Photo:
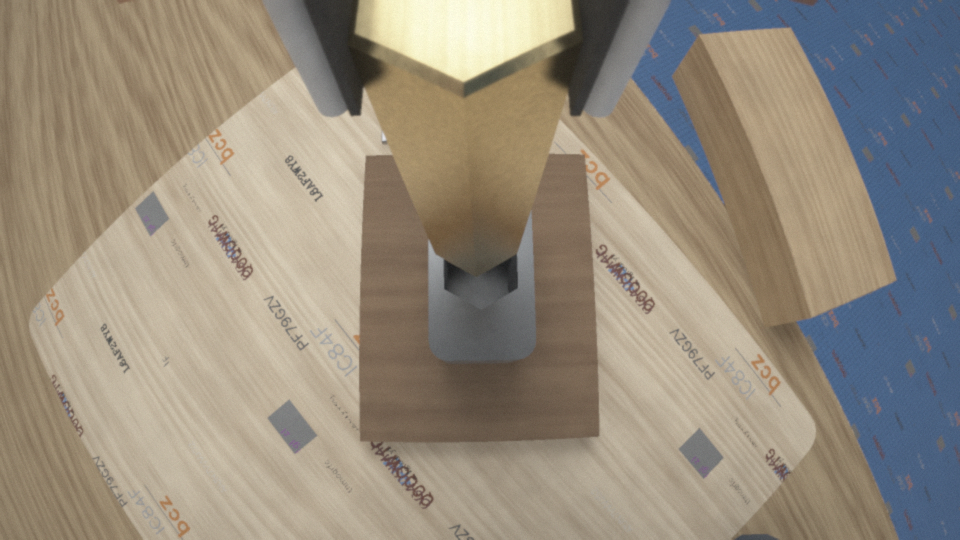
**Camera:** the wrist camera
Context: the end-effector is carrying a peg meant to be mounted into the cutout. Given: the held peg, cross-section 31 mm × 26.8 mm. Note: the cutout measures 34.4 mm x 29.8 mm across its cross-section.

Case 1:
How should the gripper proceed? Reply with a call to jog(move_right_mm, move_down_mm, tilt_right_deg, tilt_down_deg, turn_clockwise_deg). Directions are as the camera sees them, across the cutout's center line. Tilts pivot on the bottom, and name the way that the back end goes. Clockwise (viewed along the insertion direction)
jog(2.6, 3.9, 2, -2, -1)

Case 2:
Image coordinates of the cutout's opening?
[480, 267]

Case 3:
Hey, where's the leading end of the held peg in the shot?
[476, 231]

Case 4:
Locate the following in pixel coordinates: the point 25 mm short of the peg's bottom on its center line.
[475, 210]

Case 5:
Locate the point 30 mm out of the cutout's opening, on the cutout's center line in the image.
[483, 249]

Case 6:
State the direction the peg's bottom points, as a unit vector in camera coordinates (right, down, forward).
[0.00, 0.17, 0.99]

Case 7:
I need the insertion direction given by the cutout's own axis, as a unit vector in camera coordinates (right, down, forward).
[-0.03, 0.20, 0.98]

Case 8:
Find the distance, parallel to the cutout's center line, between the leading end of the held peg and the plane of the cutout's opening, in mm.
Can't tell exactly from nearly end-on: roughly 26 to 48 mm. A look from the side would settle it.

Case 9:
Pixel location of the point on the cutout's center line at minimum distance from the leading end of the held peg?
[484, 243]

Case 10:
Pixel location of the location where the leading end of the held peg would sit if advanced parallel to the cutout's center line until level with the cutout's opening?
[474, 258]
